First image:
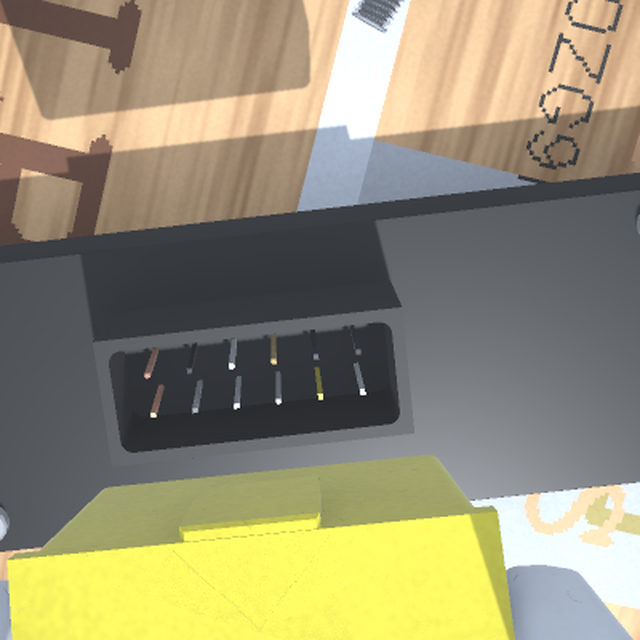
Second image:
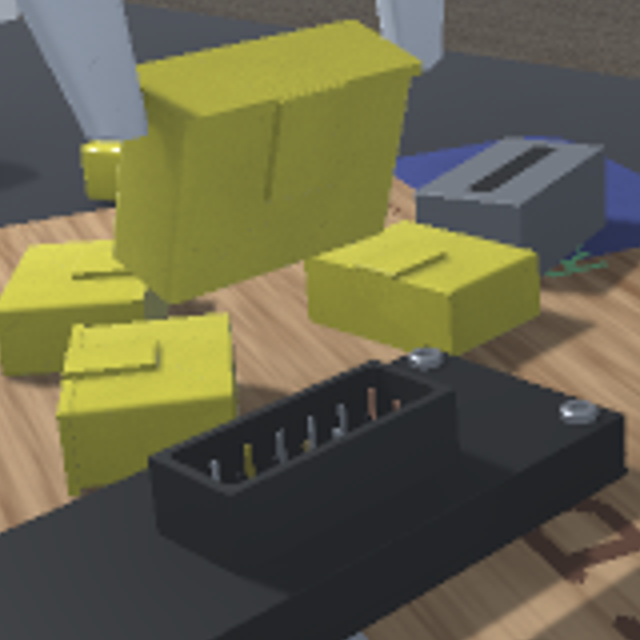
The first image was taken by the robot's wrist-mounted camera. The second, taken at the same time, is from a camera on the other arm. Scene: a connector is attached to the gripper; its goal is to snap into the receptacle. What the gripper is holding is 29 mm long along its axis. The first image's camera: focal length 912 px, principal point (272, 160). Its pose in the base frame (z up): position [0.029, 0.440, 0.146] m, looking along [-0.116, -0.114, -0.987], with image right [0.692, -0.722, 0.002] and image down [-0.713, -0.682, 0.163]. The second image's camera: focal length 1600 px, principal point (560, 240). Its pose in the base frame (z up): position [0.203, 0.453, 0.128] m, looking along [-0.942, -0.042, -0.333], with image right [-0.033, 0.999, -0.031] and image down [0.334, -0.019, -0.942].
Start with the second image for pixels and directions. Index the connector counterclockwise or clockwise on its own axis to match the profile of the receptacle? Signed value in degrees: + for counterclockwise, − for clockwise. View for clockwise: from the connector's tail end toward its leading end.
0
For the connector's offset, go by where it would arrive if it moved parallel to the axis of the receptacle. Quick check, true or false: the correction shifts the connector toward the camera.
True
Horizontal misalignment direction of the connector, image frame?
left
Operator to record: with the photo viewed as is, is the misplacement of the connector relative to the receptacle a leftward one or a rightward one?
Leftward
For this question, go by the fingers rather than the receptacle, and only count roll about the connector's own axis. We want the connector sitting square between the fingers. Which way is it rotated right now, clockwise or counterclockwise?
Right now it's rotated counterclockwise, by 4°.
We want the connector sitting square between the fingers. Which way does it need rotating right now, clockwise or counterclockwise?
It needs rotating clockwise, by 4°.
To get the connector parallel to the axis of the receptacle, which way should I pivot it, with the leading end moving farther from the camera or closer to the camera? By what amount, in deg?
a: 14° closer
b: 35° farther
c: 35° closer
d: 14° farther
a
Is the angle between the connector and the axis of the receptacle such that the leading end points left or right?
Left
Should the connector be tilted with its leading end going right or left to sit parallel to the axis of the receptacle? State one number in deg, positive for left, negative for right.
-11
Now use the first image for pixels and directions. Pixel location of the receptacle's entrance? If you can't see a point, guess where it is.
(255, 388)
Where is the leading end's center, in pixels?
(274, 537)
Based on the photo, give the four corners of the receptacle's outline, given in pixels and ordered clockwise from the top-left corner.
(106, 352), (390, 320), (401, 423), (122, 454)
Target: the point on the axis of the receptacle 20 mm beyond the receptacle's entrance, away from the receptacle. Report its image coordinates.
(252, 457)
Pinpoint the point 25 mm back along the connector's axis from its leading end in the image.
(262, 616)
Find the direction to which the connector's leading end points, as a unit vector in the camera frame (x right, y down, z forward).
[0.04, 0.14, 0.99]
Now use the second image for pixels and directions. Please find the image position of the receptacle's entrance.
(307, 421)
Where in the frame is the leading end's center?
(253, 243)
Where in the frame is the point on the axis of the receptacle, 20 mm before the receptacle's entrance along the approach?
(296, 295)
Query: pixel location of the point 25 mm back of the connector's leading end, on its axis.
(273, 89)
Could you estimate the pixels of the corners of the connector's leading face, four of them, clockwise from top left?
(107, 255), (325, 188), (387, 233), (170, 307)
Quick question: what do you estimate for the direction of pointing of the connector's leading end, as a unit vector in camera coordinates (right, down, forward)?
[-0.20, 0.84, 0.50]
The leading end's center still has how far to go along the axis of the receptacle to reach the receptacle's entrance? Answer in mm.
27 mm
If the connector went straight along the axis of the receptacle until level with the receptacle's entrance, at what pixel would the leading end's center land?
(271, 414)
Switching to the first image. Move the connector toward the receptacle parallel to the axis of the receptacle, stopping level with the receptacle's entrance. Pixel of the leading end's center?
(273, 427)
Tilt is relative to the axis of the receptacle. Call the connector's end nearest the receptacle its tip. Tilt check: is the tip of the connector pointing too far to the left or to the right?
right
